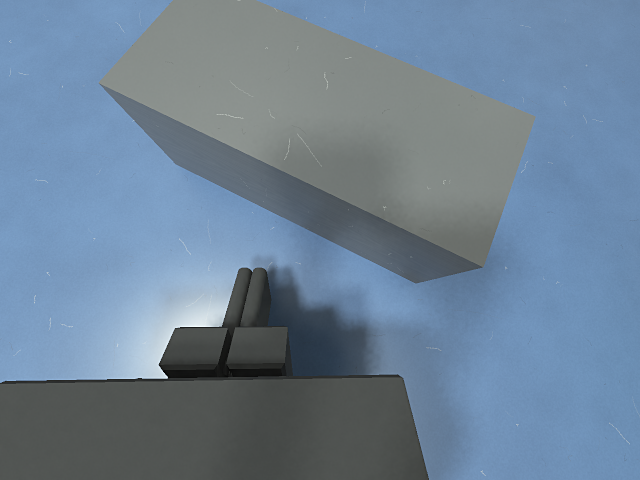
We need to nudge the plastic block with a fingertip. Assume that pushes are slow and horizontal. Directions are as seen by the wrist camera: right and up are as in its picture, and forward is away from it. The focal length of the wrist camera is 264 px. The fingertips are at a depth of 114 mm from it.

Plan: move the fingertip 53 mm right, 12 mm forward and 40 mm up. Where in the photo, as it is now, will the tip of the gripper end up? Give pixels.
(373, 196)

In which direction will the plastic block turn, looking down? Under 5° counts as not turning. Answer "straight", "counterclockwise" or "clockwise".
counterclockwise

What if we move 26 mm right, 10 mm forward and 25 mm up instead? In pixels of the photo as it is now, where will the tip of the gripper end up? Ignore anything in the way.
(316, 226)

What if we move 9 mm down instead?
(256, 304)
